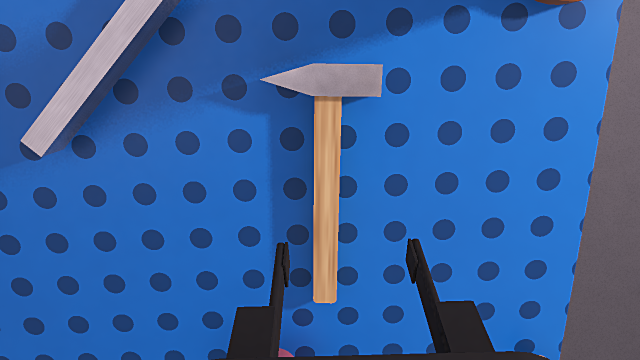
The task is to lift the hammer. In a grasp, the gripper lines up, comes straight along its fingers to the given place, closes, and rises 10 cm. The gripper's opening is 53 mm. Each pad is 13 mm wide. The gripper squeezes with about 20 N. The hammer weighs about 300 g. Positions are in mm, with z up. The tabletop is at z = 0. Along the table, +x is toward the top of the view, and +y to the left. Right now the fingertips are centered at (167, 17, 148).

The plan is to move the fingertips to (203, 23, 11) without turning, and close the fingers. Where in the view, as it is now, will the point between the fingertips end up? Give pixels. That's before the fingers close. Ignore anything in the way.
(329, 123)

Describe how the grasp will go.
It's held firmly, and lifts cleanly.
